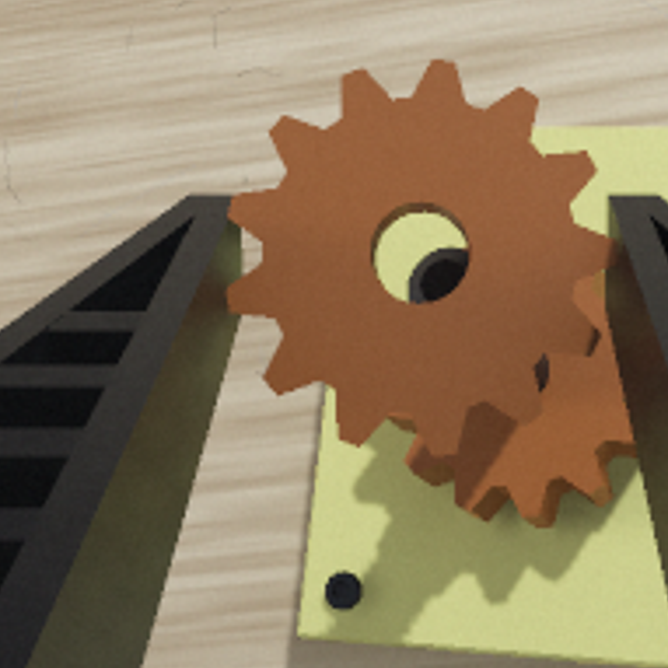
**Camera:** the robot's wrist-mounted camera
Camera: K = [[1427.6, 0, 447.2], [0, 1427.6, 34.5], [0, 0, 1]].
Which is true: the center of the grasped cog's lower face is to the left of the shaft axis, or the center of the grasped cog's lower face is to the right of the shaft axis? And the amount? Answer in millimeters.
left, 1 mm

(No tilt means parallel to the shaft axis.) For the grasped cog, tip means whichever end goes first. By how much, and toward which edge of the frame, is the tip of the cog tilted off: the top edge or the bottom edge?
14.2° toward the top edge

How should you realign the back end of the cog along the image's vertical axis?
Tilt it up

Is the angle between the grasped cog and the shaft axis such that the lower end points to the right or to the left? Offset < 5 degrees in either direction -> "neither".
left

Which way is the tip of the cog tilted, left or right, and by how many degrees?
Left, 12.3 degrees

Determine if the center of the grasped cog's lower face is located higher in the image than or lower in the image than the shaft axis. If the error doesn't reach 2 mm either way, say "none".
none
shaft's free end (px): (444, 283)
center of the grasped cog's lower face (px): (422, 258)
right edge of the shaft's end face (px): (468, 281)
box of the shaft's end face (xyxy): [420, 259, 468, 307]
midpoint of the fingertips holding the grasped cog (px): (424, 249)
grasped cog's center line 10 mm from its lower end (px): (420, 252)
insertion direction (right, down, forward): [0.22, 0.43, 0.88]
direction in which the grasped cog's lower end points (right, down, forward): [0.00, 0.21, 0.98]
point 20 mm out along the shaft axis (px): (391, 216)
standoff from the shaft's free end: 7 mm
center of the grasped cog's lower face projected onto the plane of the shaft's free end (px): (439, 279)
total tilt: 19.0 degrees
